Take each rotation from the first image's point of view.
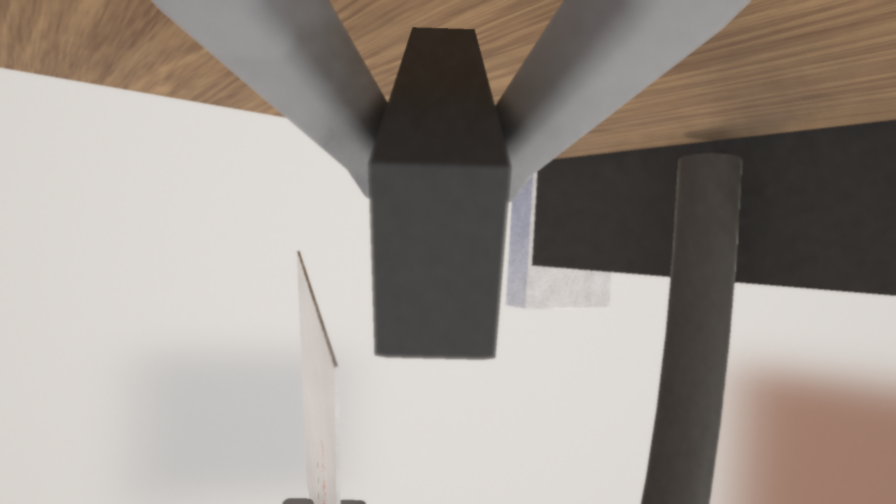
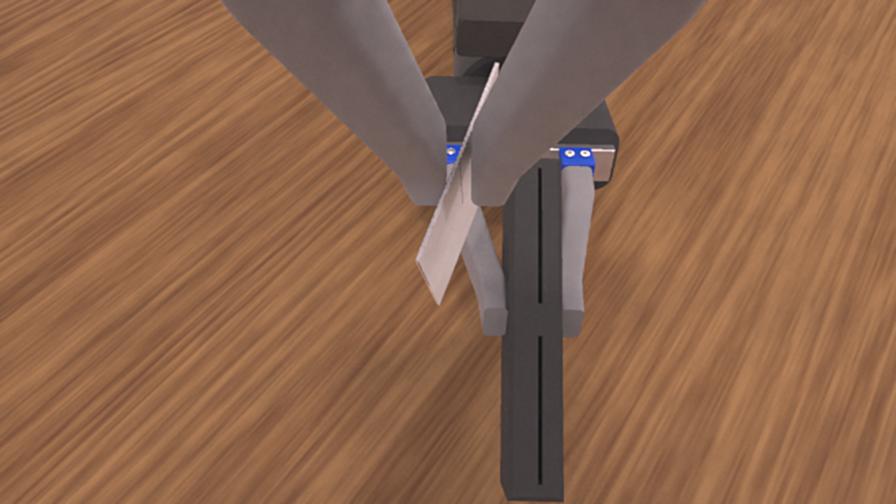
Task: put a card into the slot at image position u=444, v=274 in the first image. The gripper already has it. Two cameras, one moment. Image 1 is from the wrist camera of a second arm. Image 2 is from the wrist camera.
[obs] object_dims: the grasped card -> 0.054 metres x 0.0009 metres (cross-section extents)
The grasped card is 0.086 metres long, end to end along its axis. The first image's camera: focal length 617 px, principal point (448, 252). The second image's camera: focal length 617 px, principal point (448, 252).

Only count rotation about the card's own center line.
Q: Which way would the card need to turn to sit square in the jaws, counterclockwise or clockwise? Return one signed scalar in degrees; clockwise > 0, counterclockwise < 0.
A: +20
